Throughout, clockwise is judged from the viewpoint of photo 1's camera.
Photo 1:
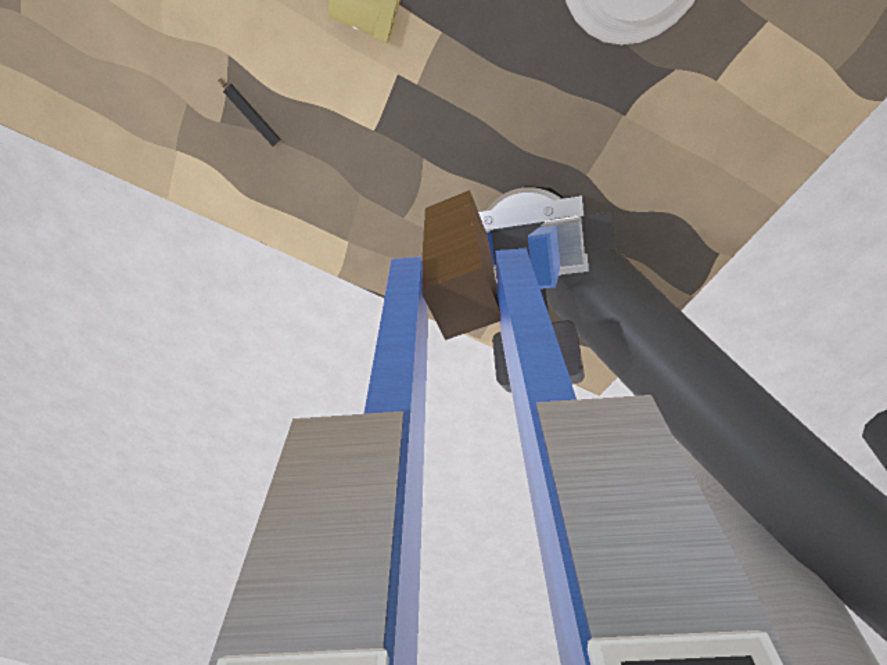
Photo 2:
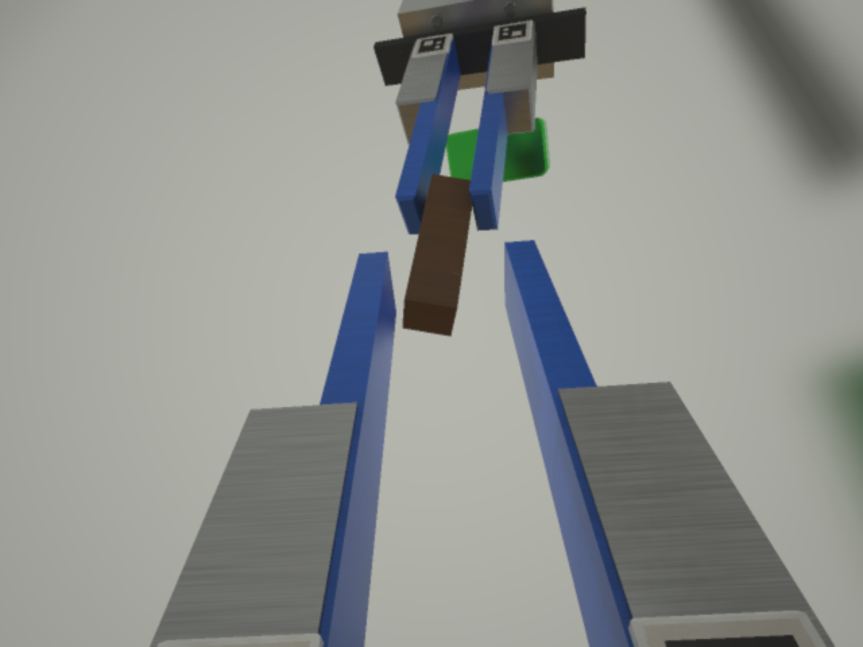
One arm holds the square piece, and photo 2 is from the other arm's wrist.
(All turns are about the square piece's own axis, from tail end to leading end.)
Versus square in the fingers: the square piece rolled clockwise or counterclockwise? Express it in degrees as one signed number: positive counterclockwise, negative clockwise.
+18
